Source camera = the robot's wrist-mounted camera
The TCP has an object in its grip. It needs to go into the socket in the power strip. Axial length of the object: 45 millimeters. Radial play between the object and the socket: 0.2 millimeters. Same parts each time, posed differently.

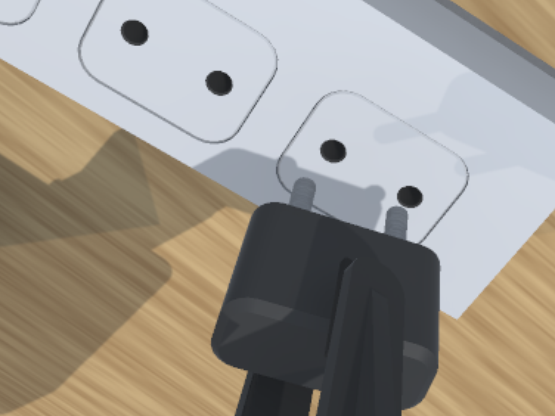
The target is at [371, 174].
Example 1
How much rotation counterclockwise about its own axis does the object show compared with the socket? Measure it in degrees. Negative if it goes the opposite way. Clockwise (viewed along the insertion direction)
13
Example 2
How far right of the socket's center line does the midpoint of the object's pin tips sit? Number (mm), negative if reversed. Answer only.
-3
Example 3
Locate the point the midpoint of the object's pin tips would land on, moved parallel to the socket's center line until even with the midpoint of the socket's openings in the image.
[360, 167]

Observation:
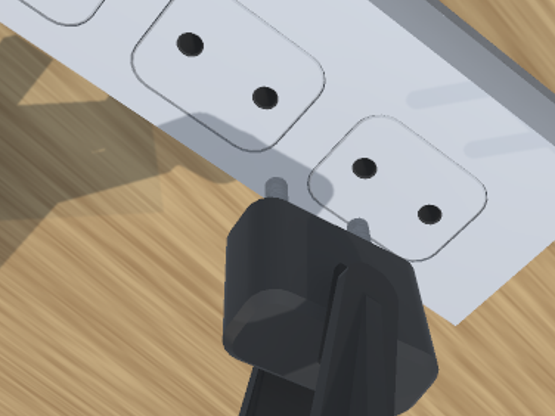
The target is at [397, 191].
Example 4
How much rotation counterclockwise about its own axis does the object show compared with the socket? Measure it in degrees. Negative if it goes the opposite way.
4
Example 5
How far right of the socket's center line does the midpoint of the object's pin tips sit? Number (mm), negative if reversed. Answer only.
-16
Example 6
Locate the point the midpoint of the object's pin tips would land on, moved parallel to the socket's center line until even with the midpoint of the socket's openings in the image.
[330, 146]

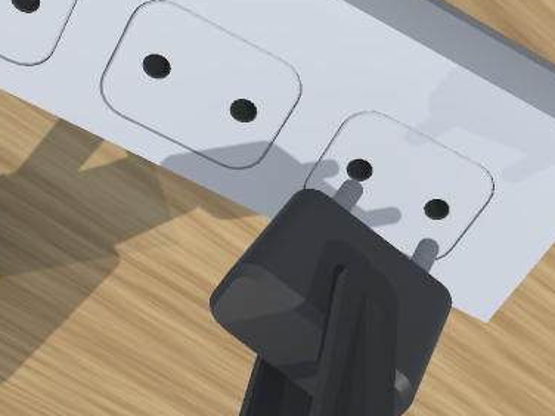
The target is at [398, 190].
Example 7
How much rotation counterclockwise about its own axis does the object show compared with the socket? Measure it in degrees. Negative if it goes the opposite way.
-3
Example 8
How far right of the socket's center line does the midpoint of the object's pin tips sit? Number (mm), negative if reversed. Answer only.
-1
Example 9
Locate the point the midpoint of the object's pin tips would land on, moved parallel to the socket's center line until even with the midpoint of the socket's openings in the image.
[395, 178]
